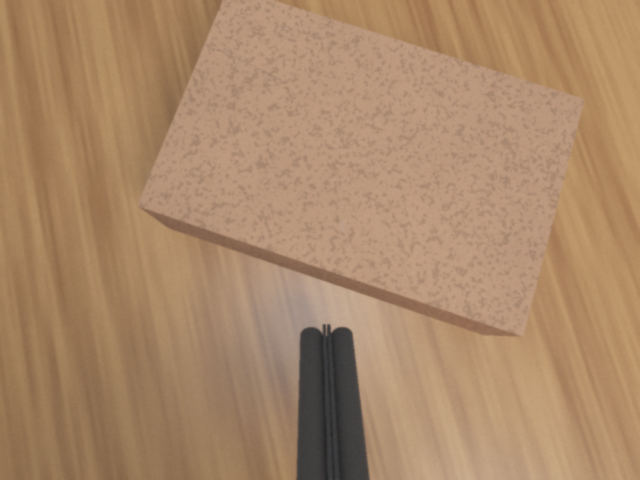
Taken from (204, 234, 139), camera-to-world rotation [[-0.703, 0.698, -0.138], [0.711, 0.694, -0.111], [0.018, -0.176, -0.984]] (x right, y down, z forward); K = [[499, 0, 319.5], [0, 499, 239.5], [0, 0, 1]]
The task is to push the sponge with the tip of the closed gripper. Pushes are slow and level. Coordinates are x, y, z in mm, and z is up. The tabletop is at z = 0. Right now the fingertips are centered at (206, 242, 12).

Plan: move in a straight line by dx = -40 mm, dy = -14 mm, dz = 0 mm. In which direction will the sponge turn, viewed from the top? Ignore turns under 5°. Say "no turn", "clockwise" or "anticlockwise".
anticlockwise

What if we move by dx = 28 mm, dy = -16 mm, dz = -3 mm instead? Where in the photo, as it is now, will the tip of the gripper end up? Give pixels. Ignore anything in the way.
(203, 394)
